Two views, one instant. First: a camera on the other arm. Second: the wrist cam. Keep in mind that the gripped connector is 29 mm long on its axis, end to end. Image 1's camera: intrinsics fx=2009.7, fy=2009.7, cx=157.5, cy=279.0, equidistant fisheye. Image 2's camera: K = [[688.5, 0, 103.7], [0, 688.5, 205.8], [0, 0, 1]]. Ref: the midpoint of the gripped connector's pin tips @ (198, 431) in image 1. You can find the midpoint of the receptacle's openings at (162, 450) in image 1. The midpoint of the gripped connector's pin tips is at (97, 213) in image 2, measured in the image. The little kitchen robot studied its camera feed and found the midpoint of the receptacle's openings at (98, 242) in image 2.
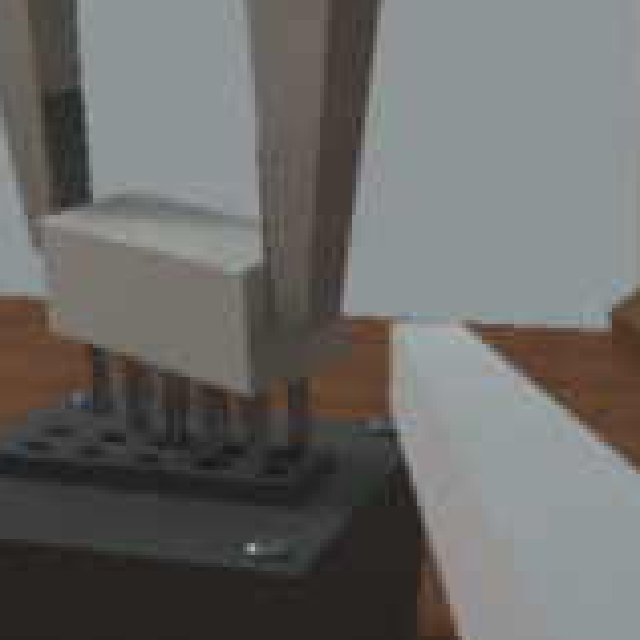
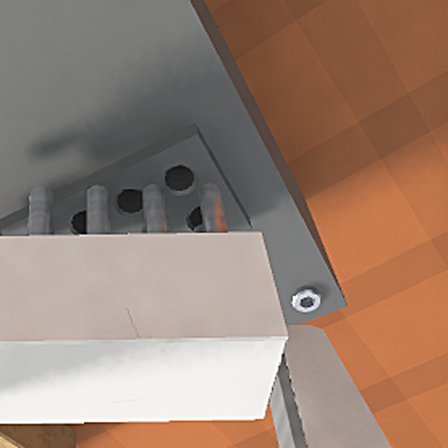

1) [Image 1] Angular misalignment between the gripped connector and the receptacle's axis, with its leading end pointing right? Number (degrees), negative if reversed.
5

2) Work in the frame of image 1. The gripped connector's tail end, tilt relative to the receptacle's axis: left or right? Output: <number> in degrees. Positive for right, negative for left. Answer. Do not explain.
-5

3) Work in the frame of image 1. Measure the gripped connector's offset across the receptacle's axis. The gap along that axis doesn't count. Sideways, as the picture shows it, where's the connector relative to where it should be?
Too far right

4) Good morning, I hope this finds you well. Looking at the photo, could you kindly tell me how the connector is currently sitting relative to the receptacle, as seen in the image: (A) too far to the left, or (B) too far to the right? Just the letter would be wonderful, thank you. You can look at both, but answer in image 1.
B

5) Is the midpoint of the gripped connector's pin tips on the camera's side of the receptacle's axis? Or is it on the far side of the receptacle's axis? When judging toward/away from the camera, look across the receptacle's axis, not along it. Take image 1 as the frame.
far side

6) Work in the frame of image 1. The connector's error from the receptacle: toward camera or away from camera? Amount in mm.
Away from camera, 4.4 mm.

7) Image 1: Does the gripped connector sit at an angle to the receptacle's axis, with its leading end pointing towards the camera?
no

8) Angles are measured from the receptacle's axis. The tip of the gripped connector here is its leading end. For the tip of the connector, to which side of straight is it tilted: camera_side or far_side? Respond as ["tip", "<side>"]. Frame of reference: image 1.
["tip", "far_side"]

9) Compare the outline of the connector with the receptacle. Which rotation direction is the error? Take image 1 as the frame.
Clockwise

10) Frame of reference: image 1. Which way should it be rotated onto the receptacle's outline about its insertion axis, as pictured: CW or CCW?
CCW
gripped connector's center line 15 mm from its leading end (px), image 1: (190, 328)
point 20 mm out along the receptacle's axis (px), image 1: (164, 304)
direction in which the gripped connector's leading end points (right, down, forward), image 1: [0.08, 0.95, 0.30]
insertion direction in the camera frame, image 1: [-0.02, 0.98, 0.18]
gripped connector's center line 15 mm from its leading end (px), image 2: (99, 292)
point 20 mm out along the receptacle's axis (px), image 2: (94, 335)
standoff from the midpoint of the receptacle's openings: 1.6 mm
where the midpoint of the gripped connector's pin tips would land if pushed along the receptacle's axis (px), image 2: (98, 207)
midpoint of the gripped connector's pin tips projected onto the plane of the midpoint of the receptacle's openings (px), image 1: (198, 442)

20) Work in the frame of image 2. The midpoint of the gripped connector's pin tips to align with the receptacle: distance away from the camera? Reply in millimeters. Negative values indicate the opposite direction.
6.6

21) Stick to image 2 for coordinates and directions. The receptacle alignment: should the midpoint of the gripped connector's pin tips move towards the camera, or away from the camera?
away

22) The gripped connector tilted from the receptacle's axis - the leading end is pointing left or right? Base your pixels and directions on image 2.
left

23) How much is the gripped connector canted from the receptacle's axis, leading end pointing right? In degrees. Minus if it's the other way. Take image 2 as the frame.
-3

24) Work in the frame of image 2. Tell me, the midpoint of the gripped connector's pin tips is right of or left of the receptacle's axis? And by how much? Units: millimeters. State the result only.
0.4 mm left
